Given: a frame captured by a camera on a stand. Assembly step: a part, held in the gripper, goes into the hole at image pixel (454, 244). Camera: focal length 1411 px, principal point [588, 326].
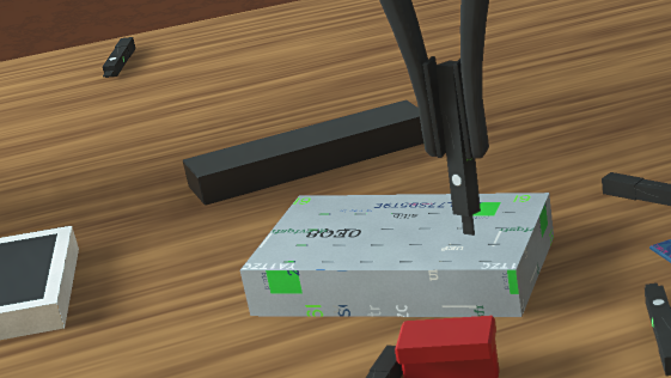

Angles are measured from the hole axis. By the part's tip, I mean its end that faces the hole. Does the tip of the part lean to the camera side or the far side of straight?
It leans to the camera side, by 7.1°.
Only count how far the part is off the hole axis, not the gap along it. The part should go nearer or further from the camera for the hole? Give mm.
Further, 37.3 mm.
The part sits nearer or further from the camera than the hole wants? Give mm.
Nearer, 37.3 mm.
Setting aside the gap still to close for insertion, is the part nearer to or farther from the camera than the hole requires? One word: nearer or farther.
nearer
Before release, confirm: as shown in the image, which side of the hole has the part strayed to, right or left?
Right
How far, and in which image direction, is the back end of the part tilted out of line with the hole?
2.0° to the right
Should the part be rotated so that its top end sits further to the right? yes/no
no
